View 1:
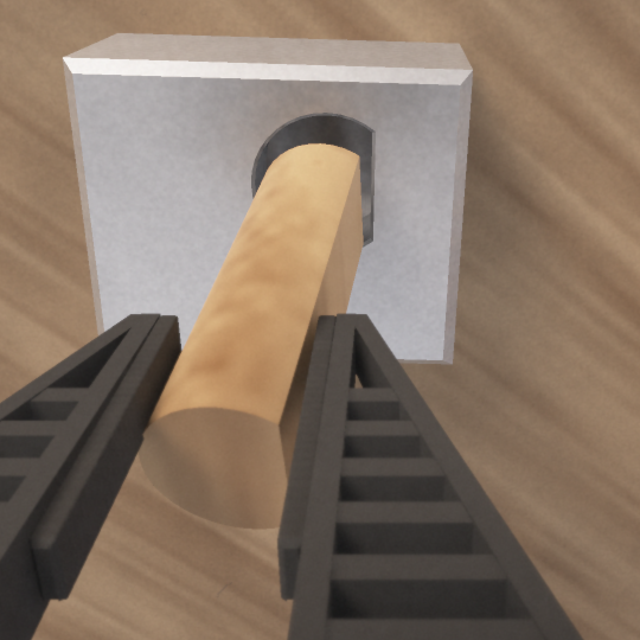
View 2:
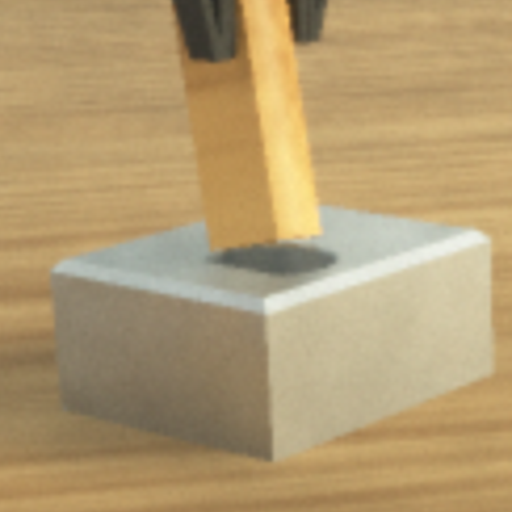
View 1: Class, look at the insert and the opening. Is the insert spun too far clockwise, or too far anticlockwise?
anticlockwise
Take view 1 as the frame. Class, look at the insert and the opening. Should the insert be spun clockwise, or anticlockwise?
clockwise
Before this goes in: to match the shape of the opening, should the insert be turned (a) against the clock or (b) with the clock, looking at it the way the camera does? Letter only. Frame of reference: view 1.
b
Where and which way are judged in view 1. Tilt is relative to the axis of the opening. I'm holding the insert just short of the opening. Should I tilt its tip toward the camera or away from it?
Away from the camera.
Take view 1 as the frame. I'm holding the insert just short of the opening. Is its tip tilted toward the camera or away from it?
Toward the camera.
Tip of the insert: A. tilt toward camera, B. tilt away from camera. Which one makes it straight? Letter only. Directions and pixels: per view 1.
B
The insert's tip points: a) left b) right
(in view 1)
b
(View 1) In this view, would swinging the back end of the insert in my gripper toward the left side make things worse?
Yes
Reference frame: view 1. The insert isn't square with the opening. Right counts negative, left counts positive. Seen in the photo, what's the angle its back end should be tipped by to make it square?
-3°
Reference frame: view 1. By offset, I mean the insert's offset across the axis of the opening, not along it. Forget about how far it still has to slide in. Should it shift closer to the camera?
Yes
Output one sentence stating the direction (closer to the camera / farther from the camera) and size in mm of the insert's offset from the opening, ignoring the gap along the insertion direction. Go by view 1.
The insert is 0.9 mm farther from the camera.
